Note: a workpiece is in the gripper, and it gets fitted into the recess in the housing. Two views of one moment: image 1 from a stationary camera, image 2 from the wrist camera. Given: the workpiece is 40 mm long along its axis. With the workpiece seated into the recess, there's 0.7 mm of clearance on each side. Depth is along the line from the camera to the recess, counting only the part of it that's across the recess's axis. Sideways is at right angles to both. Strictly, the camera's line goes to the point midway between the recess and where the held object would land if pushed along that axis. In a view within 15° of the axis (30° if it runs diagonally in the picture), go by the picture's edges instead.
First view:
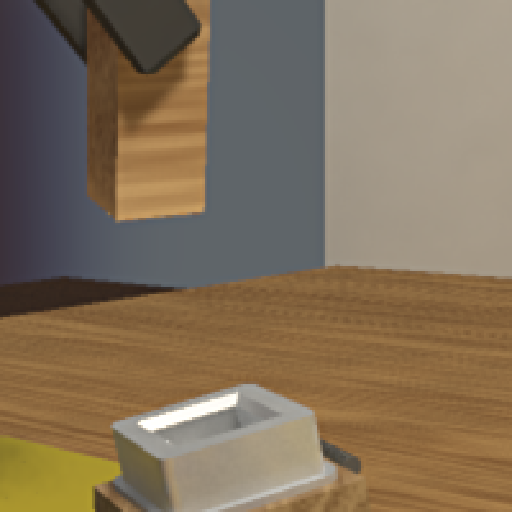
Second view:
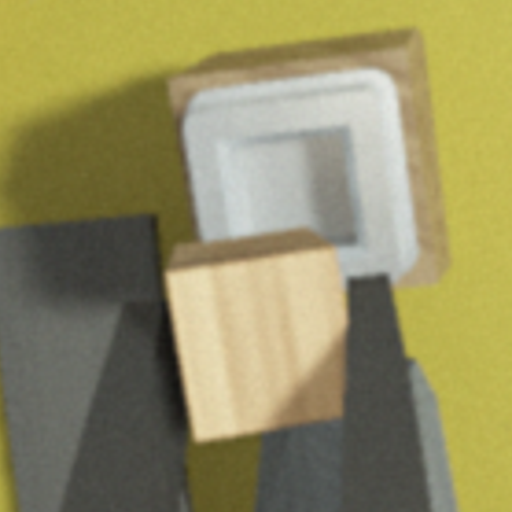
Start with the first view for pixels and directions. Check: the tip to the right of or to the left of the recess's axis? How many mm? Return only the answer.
3.6 mm left

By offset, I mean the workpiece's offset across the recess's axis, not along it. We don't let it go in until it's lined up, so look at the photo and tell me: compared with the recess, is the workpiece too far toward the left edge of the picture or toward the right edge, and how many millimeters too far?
Toward the left edge, 3.6 mm

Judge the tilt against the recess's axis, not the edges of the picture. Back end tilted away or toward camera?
toward

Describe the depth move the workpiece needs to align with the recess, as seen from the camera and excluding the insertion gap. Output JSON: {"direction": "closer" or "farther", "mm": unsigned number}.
{"direction": "farther", "mm": 1.1}

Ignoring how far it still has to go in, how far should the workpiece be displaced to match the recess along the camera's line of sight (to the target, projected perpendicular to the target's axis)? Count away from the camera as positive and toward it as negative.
+1.1 mm

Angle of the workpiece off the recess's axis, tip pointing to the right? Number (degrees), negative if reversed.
-12

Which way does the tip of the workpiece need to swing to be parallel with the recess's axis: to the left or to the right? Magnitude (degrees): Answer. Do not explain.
12° right

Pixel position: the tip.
[144, 204]

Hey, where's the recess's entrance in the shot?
[208, 418]

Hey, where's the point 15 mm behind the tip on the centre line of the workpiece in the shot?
[145, 126]

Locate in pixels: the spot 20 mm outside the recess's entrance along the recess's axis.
[187, 319]

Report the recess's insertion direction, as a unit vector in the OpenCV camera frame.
[0.21, 0.97, 0.15]

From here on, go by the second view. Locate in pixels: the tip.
[251, 301]

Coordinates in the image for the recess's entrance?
[292, 199]

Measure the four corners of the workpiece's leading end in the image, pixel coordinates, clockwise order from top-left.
[176, 245], [306, 225], [327, 355], [197, 376]

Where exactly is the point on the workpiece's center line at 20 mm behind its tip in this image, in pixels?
[257, 320]

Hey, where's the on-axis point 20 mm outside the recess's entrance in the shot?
[274, 229]

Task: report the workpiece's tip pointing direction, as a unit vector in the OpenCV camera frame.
[-0.25, 0.01, 0.97]

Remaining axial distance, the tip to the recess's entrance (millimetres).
43.5 mm

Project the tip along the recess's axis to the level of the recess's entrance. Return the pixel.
[295, 222]

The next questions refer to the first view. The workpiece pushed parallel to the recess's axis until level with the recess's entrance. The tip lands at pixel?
[190, 424]

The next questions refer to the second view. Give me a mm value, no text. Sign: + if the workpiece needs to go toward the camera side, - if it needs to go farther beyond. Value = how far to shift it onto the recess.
3.0
